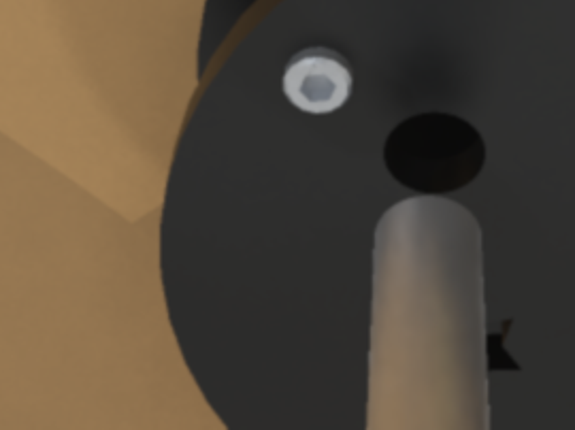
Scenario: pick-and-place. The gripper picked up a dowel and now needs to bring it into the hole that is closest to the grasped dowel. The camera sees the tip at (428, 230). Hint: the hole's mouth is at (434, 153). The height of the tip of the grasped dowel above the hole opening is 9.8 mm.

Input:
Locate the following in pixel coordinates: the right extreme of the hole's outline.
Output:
(485, 153)
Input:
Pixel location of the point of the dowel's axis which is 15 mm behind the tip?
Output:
(428, 364)
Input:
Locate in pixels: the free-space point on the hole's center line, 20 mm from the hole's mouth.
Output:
(435, 316)
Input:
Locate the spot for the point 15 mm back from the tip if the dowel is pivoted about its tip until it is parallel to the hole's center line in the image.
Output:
(428, 364)
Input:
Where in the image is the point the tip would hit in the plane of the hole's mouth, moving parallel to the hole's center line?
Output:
(428, 155)
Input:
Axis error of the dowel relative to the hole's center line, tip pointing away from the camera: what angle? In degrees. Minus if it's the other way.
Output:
0.0
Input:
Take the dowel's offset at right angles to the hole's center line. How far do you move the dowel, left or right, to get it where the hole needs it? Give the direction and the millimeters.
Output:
1 mm right
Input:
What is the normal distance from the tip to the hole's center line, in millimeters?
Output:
1 mm
